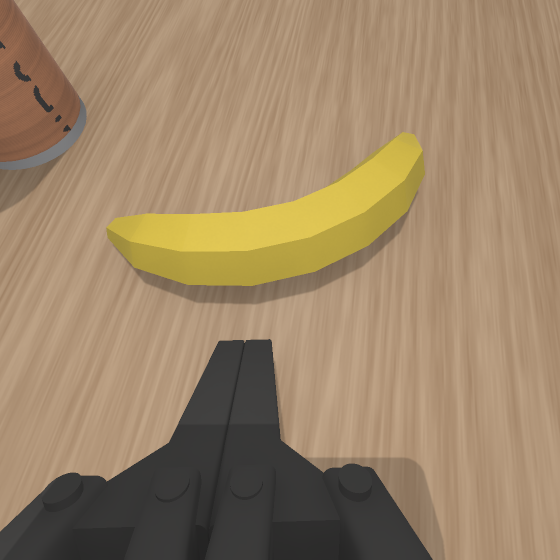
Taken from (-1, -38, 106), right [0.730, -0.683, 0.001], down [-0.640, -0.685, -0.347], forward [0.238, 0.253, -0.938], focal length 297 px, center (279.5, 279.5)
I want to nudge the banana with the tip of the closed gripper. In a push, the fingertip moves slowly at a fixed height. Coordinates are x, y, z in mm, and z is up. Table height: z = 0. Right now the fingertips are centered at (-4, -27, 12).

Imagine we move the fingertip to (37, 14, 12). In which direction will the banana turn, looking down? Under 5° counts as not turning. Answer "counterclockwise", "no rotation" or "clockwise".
clockwise

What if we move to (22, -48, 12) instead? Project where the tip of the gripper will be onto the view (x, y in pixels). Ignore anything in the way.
(355, 362)
